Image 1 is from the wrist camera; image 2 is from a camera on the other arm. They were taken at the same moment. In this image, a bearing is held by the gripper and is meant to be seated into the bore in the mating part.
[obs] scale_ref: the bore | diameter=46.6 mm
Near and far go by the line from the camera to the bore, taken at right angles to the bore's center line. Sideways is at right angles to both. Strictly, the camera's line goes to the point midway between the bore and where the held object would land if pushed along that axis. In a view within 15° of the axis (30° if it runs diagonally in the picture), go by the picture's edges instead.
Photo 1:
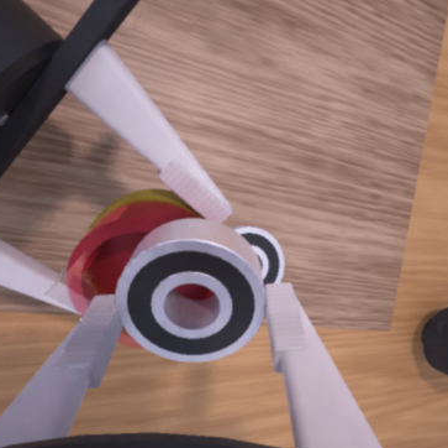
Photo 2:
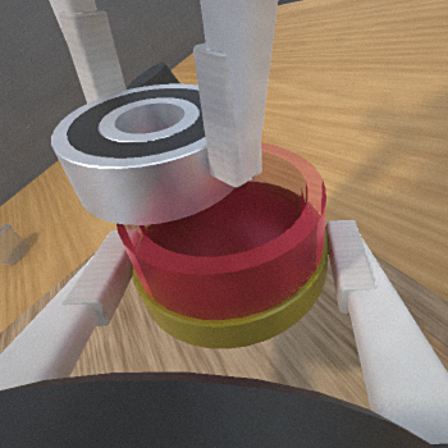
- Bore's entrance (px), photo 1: (148, 290)
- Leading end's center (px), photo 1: (197, 279)
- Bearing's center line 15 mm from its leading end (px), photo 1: (192, 304)
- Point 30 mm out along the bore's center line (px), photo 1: (125, 347)
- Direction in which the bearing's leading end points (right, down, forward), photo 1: [-0.07, -0.46, 0.89]
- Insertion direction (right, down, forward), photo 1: [-0.07, -0.46, 0.89]
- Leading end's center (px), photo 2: (165, 169)
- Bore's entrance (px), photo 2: (224, 192)
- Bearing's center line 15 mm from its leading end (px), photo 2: (152, 123)
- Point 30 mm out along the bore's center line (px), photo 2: (205, 89)
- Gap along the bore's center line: 2.9 mm
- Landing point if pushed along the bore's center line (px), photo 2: (168, 178)
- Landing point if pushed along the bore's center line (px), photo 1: (197, 275)
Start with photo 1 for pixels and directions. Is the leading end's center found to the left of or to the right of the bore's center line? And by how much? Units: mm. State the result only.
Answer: Right, 15.4 mm
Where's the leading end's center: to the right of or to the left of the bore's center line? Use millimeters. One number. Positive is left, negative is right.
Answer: -15.4
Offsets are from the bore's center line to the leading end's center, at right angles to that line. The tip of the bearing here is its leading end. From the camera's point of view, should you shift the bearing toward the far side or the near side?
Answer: The far side
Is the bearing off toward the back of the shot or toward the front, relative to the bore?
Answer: Toward the front
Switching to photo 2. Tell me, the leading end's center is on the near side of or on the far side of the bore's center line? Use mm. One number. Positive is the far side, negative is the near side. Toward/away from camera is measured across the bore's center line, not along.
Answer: 13.1
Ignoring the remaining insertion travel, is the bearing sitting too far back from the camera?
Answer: Yes.
